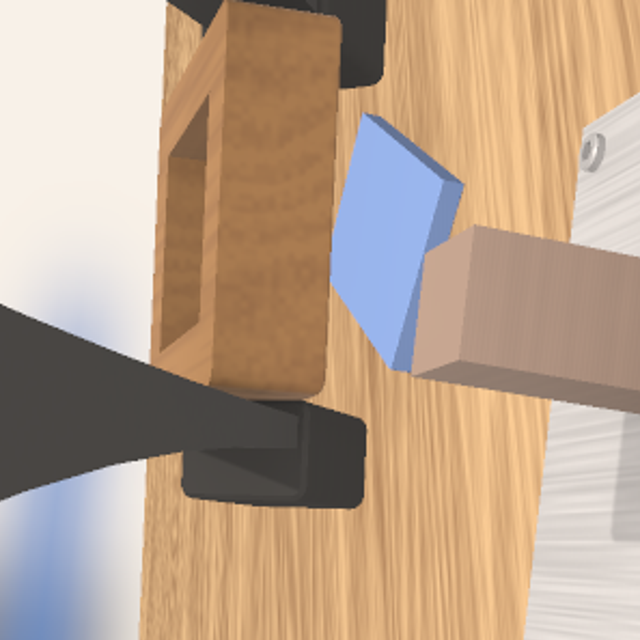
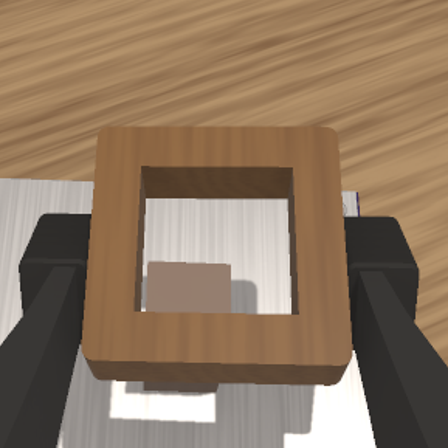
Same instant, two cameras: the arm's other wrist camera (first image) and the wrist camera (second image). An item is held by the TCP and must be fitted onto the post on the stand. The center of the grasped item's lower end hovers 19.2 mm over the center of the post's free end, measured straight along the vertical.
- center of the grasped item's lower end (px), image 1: (284, 244)
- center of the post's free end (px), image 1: (441, 304)
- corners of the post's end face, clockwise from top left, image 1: (425, 253), (474, 224), (458, 360), (410, 376)
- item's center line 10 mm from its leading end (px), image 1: (195, 234)
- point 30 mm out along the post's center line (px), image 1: (184, 257)
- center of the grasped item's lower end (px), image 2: (216, 265)
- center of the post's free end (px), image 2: (188, 302)
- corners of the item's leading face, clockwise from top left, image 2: (106, 160), (329, 161), (342, 386), (90, 380)
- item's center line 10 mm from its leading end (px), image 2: (216, 240)
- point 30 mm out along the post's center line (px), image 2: (198, 234)
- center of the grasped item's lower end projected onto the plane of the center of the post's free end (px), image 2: (207, 305)
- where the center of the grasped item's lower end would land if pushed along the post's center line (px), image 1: (446, 274)
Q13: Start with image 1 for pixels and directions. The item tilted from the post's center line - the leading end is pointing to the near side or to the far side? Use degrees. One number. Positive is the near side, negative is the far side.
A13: -1
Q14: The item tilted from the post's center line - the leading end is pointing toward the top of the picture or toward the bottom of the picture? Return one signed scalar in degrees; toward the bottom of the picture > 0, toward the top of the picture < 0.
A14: -4
